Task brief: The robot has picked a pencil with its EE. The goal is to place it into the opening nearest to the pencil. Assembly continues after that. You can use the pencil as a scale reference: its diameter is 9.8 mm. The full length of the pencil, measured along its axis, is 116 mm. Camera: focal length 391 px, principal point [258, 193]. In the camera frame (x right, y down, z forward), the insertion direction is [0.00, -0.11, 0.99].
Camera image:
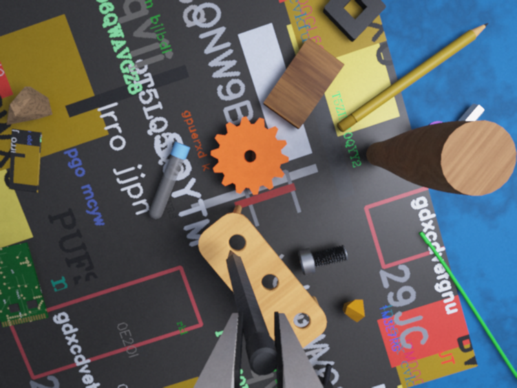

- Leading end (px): [230, 250]
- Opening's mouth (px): [236, 243]
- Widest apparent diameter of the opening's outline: 17 px
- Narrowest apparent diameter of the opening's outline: 17 px
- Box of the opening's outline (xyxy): [228, 234, 245, 251]
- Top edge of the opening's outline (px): [236, 234]
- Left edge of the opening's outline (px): [228, 243]
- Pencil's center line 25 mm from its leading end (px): [234, 264]
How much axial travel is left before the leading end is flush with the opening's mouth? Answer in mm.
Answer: Can't tell exactly from nearly end-on: about 0 to 22 mm. A side view would settle it.
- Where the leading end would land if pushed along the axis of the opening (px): [231, 246]
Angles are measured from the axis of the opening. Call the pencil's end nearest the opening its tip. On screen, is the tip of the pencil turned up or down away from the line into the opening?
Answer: up
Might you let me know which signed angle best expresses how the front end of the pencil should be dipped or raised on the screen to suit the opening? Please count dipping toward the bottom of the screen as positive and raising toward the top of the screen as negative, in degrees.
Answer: +3°
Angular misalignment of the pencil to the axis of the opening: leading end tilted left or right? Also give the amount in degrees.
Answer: Left, 10°
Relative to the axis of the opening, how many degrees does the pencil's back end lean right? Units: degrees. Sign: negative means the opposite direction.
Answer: 10
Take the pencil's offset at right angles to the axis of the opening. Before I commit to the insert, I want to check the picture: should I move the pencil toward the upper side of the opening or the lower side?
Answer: Move it toward the upper side in the picture.
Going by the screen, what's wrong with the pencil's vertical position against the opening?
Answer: It's low
